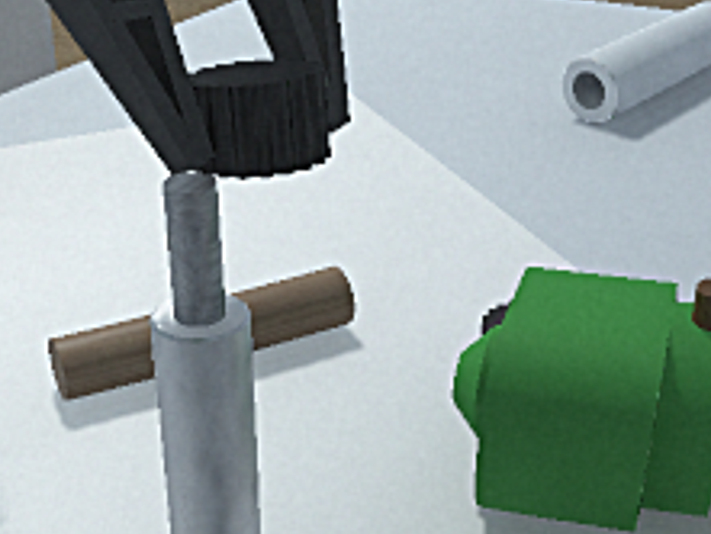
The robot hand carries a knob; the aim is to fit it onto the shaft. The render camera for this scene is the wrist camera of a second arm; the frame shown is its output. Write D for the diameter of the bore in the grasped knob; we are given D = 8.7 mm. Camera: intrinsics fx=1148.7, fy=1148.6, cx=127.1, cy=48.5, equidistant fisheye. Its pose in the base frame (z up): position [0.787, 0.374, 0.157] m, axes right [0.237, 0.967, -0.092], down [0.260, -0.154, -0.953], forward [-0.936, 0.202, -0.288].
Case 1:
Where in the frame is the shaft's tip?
[189, 182]

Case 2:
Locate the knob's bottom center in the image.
[261, 159]

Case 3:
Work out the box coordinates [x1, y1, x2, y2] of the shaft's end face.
[162, 171, 217, 193]

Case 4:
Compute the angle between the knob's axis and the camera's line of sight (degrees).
75°

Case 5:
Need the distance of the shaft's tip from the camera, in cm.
17.5 cm

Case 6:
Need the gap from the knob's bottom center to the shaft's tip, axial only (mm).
2 mm

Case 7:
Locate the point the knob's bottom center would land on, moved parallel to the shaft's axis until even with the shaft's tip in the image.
[261, 170]

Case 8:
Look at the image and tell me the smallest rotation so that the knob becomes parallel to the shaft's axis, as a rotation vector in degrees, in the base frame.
[1, 8, 0]

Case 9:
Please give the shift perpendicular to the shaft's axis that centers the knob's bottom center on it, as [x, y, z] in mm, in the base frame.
[-0.6, -11.5, 0.0]

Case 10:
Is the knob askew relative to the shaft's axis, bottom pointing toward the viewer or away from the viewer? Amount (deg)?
toward, 8°

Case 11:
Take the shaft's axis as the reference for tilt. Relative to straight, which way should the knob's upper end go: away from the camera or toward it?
Its upper end should go toward the camera.

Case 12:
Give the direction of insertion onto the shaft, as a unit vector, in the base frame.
[0.00, 0.00, -1.00]

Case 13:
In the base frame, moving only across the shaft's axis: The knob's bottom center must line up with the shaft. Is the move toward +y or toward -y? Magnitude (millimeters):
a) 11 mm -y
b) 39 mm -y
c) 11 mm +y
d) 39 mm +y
a

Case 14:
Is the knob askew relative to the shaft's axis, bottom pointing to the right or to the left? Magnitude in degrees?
right, 1°

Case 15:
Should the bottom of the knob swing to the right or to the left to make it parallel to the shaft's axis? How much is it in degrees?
left, 1°

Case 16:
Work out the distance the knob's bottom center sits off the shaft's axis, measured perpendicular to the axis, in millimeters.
11 mm
